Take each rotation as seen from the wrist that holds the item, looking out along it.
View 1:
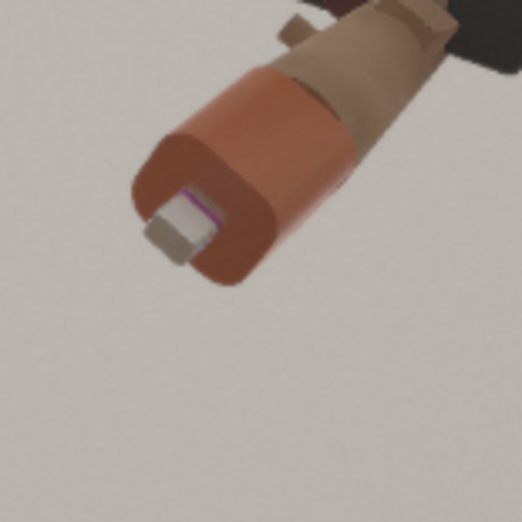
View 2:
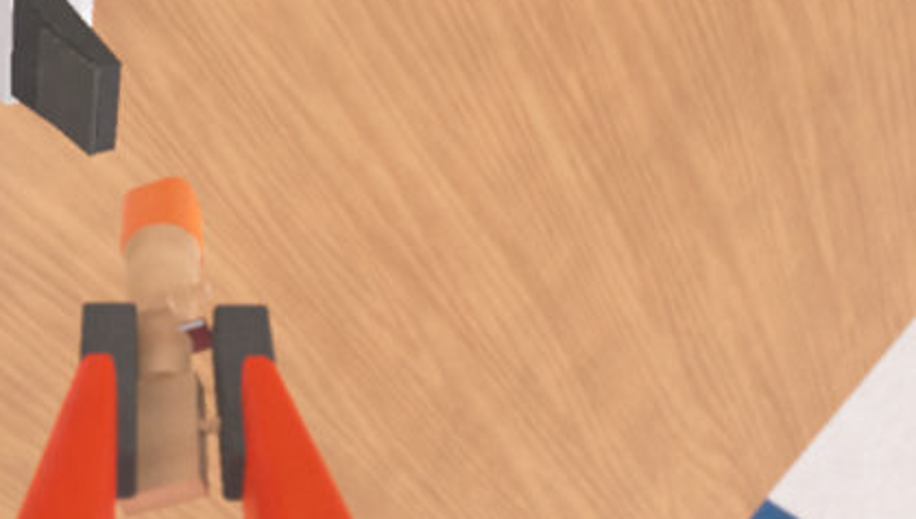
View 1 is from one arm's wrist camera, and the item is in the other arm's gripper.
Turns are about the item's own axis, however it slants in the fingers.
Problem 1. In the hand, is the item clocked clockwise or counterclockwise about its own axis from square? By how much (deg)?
24° counterclockwise
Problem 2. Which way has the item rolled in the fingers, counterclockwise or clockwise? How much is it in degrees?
24° counterclockwise
